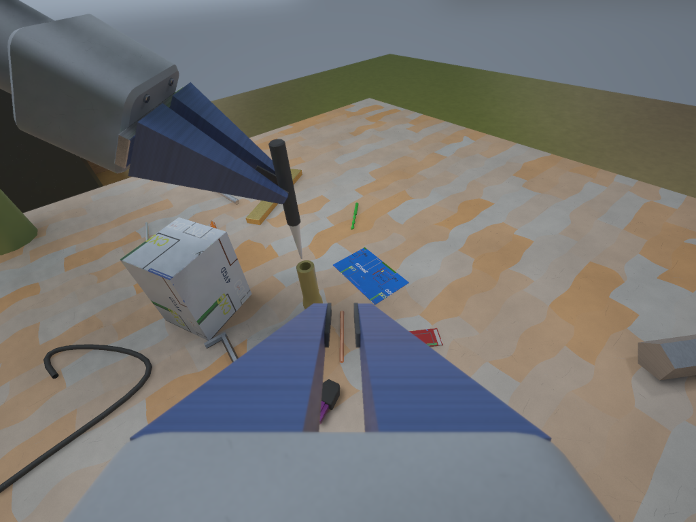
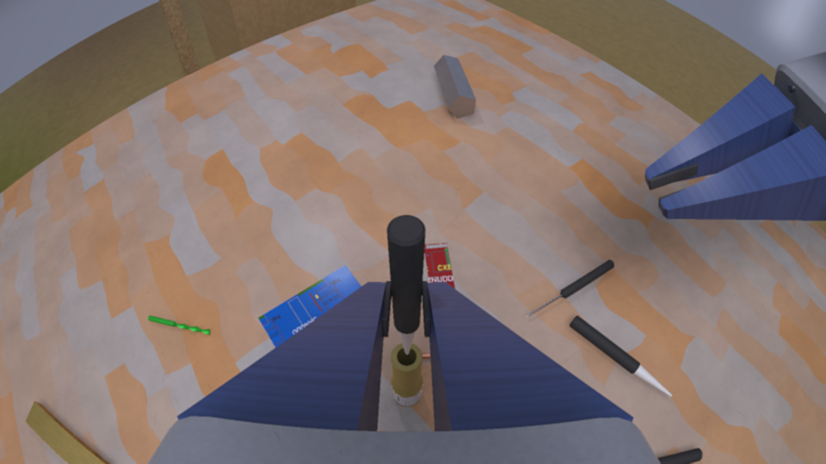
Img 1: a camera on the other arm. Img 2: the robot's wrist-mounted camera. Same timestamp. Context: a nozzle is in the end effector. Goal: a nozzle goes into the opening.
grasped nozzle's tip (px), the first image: (301, 258)
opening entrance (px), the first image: (305, 266)
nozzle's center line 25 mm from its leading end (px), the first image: (297, 236)
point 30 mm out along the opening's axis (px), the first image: (299, 241)
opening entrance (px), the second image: (406, 356)
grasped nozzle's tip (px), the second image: (407, 353)
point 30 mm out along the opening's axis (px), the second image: (406, 336)
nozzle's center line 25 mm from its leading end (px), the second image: (407, 335)
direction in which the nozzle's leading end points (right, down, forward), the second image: [0.00, 0.60, 0.80]
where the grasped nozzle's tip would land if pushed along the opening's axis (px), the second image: (407, 359)
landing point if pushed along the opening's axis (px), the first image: (303, 266)

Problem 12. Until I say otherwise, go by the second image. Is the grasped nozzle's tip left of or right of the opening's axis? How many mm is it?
0 mm

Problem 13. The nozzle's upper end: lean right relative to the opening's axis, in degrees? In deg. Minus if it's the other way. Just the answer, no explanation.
0

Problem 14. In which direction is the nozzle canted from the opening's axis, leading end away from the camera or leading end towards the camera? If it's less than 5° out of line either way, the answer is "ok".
ok

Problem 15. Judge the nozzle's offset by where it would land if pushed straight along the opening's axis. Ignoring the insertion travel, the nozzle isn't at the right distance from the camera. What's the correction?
Move it farther from the camera.

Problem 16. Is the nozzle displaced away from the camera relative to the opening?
No

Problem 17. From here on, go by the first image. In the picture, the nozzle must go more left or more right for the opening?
More right
